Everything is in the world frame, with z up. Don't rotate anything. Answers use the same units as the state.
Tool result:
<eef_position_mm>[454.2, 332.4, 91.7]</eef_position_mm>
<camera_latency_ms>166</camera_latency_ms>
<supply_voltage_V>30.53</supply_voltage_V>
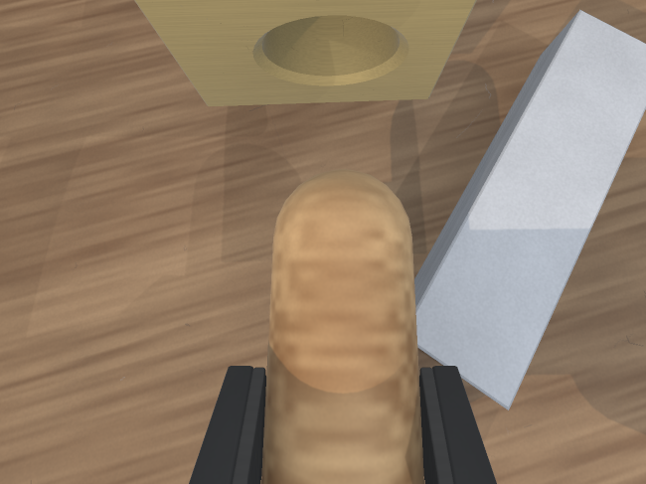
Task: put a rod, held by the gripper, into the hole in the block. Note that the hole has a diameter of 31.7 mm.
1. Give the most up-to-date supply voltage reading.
30.53 V
